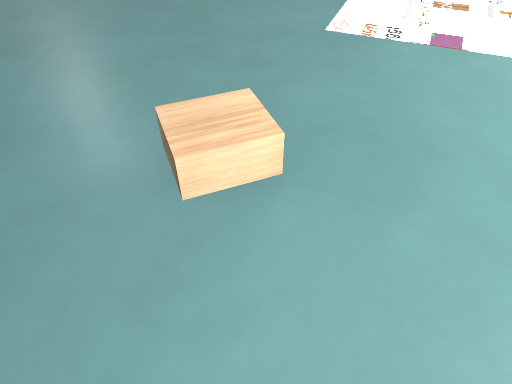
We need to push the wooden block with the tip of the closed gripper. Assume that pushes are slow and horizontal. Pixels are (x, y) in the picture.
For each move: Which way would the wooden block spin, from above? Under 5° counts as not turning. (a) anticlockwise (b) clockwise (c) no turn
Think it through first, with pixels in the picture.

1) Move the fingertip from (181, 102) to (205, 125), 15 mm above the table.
Center of mass: (218, 140)
Looking along the push, its line passes 1 mm left of the center of mass.
That leaves almost no lever to turn it.
Answer: c
